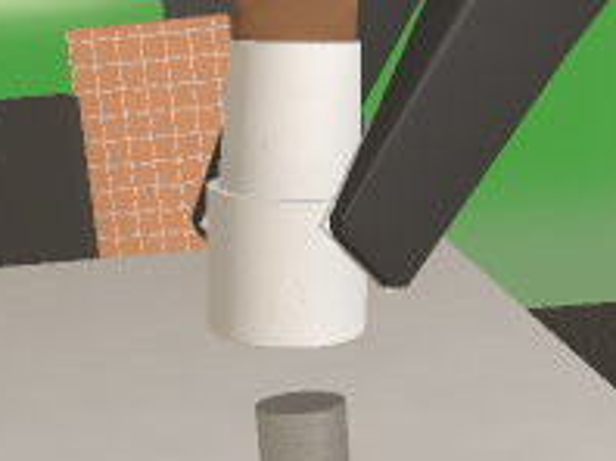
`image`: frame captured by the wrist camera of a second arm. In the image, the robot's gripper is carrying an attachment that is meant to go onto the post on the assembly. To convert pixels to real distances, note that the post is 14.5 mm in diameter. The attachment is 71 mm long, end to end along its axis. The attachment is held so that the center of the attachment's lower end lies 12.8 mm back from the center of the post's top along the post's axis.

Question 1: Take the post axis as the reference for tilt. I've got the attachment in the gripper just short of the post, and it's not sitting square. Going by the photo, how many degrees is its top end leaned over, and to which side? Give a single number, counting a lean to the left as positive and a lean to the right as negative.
-6°
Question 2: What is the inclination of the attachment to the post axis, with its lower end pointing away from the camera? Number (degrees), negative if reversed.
+7
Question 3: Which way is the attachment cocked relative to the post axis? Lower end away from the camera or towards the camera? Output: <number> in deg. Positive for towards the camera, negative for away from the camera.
-7
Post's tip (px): (300, 402)
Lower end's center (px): (285, 325)
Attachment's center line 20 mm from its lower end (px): (289, 195)
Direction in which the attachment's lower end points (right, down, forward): [-0.02, 0.92, 0.39]
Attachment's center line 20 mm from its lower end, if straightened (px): (274, 193)
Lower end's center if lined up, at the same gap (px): (293, 323)
